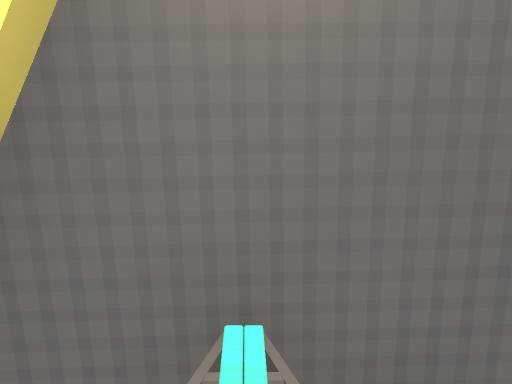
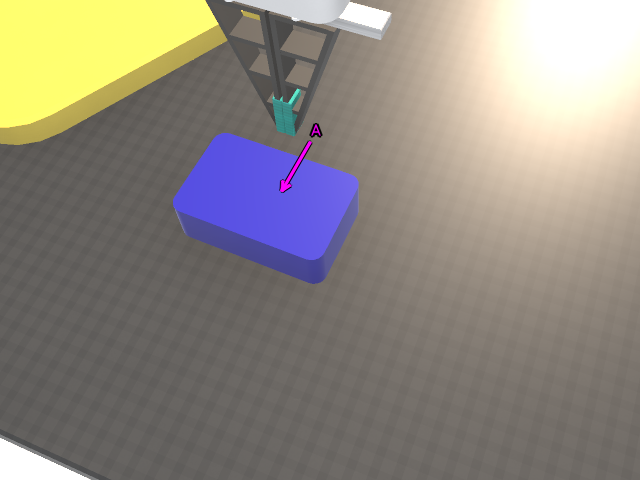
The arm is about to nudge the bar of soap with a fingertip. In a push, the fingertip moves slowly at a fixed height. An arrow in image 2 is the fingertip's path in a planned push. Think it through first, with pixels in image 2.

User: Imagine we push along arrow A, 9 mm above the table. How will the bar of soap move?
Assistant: Center of mass: (268, 206)
Path: (309, 142) to (282, 190)
Looking along the push, its line passes 1 mm left of the center of mass.
That leaves almost no lever to turn it.
Answer: It slides along with almost no turn.
